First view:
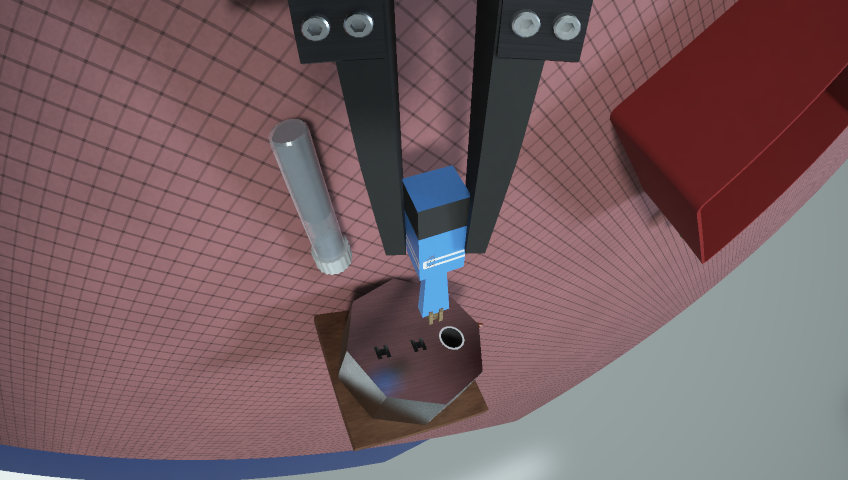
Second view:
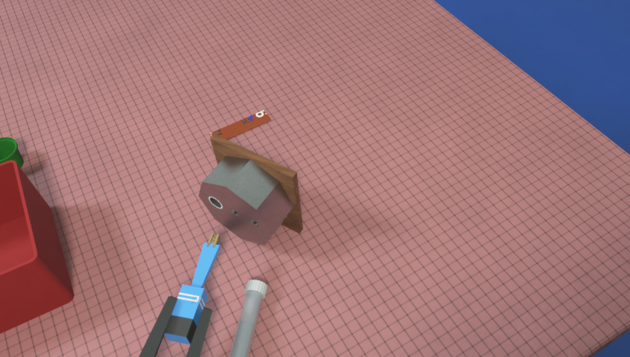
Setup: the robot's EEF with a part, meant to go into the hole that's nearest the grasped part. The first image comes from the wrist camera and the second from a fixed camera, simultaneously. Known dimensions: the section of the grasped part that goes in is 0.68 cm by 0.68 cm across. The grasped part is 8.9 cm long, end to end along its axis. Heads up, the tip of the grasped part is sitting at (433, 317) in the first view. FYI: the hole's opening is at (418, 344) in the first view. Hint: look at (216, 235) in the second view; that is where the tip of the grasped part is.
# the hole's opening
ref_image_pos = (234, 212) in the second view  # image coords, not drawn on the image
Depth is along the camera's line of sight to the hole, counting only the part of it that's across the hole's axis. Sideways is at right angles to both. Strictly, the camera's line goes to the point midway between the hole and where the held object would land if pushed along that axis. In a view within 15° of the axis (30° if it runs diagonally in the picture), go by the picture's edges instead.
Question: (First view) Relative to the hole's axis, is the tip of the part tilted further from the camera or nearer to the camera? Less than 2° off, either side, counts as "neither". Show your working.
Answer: Tip at (433, 317)
50 mm back along its center line: (434, 258)
If it were straight, that would be at (474, 249)
The difference has a component of 22.9 px nearer to the camera
At about 1.77 px/mm, that's 22.9 / 1.77 = 12.9 mm
Its rear end leans asin(12.9 / 50) = 15° that way, so its tip points further from the camera
Final answer: Further
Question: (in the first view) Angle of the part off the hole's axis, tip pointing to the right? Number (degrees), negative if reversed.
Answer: +13
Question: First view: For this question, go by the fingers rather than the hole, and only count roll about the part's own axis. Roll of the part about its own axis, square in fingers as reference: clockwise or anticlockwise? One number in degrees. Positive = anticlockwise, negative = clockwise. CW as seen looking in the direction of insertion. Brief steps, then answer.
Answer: Across its tip, its midline runs from (426, 319) to (439, 314)
Square in the fingers, that would run from (426, 317) to (440, 316)
So it's rolled about 20° anticlockwise
Final answer: +20
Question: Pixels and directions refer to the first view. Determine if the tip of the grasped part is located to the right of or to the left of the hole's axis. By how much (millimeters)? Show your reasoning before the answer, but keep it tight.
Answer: Tip at (433, 317), hole at (418, 344)
Gap along the axis ≈ 25.5 mm
Pushed straight in, it lands at (417, 342)
Its miss has a component of 2.1 px to the left
Scale that way ≈ 1.9 px/mm
Offset = 2.1 / 1.9 = 1.1 mm
Final answer: 1.1 mm left
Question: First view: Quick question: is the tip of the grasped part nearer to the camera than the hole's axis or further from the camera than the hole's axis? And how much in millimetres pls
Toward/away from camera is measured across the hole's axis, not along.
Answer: 0.9 mm further
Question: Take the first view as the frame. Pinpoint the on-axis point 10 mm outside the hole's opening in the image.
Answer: (424, 335)
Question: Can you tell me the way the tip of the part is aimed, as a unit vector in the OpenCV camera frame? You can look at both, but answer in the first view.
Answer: [0.01, 0.59, 0.80]
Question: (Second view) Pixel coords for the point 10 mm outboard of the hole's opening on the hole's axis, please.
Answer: (227, 221)
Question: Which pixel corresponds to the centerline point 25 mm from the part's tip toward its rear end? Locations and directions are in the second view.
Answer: (206, 262)
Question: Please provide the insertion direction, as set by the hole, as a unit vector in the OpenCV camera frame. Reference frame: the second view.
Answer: [0.53, -0.68, 0.51]
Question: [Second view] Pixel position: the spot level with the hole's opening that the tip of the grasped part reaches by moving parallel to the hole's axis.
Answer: (234, 213)
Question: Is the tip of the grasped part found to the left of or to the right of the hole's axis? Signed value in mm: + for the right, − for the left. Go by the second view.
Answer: +0.7
